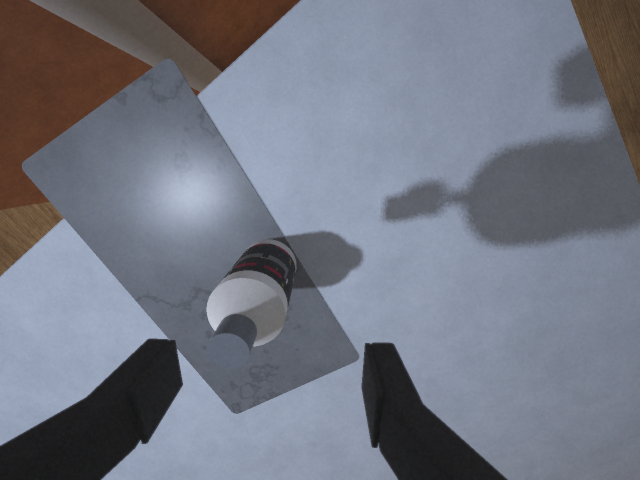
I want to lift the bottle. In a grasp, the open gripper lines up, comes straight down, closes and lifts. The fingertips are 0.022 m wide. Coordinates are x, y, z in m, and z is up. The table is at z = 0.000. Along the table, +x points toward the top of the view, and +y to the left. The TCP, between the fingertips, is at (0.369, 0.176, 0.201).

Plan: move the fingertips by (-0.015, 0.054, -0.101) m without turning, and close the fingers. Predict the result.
A finger hits the bottle on the way in.

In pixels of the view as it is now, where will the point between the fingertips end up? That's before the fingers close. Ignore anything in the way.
(226, 282)

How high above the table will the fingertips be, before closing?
0.101 m

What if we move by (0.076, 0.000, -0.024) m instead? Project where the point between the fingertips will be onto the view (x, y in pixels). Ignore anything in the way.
(271, 164)

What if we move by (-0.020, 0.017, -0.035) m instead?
(254, 344)

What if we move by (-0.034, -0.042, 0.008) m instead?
(375, 448)

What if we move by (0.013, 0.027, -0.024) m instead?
(222, 302)

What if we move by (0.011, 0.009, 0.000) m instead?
(247, 340)

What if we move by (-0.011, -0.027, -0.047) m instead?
(333, 318)

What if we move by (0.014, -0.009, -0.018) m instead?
(297, 308)
